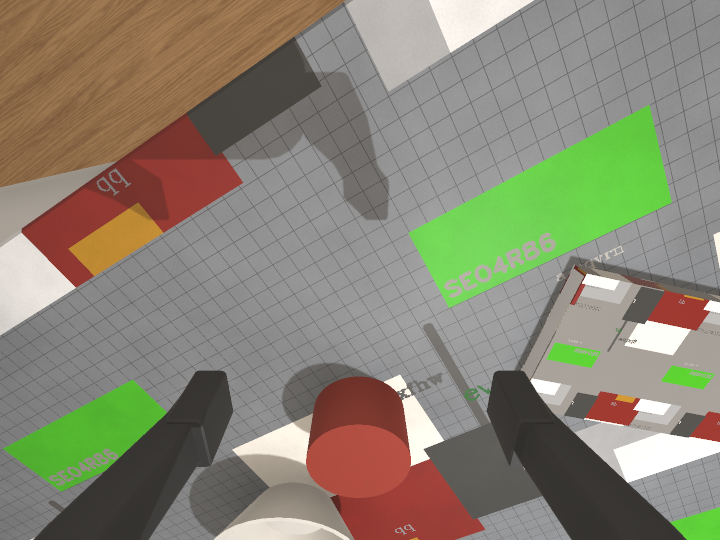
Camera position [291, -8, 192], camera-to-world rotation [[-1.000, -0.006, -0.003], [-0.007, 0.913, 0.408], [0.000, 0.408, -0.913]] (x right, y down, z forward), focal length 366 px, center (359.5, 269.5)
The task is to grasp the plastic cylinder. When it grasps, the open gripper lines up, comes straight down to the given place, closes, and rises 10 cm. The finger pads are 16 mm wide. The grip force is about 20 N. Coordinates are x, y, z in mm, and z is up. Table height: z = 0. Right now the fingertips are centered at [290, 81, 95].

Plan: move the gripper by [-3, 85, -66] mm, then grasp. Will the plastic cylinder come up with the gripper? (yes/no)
yes
